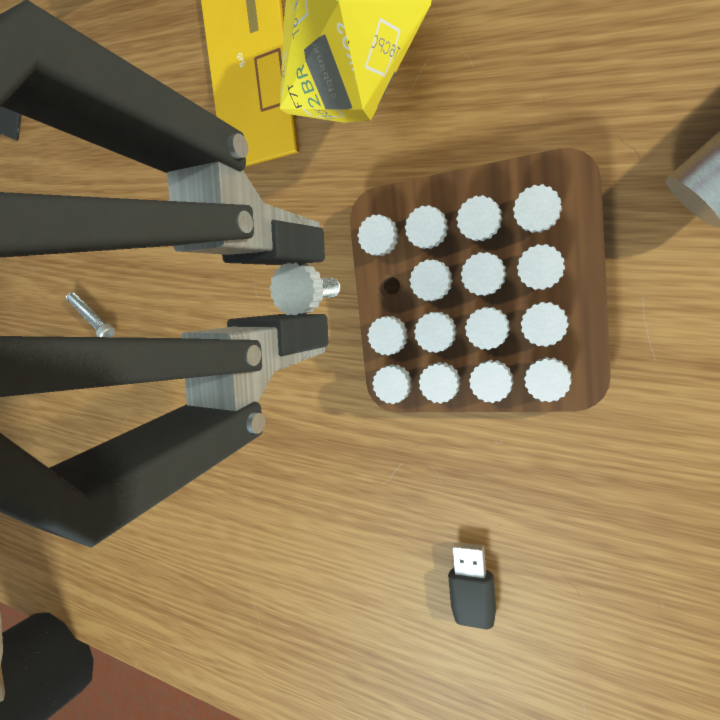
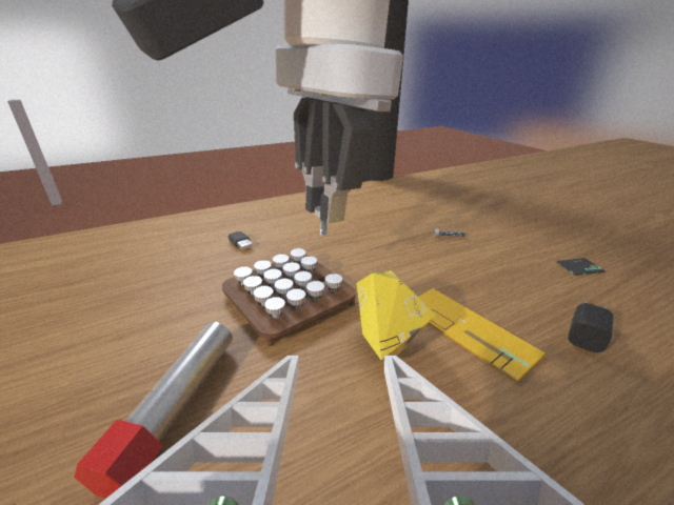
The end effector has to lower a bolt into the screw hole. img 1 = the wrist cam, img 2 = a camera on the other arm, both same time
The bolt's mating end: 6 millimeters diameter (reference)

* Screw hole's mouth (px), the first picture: (390, 286)
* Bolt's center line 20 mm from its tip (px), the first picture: (296, 289)
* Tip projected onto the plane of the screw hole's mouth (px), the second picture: (324, 277)
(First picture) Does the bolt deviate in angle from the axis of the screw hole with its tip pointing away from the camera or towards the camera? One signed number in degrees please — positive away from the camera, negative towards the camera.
-2
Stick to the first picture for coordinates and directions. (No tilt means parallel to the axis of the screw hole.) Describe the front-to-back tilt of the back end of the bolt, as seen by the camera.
Leaning away from the camera
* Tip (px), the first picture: (332, 287)
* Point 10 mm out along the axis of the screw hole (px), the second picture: (321, 269)
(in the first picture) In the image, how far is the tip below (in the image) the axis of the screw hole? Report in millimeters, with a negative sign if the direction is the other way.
+0.2
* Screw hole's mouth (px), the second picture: (321, 279)
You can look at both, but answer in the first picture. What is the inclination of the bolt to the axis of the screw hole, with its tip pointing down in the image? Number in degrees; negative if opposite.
-1
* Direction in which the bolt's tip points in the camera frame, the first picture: [0.43, -0.15, 0.89]
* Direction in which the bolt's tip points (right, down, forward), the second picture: [-0.03, 0.88, 0.48]
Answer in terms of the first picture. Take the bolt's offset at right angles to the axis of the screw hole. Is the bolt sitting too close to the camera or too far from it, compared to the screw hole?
Too far
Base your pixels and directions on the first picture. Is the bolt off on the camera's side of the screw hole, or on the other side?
the other side
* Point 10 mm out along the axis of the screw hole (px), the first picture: (380, 286)
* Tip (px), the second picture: (323, 234)
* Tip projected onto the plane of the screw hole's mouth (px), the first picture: (382, 286)
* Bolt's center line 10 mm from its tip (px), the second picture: (323, 223)
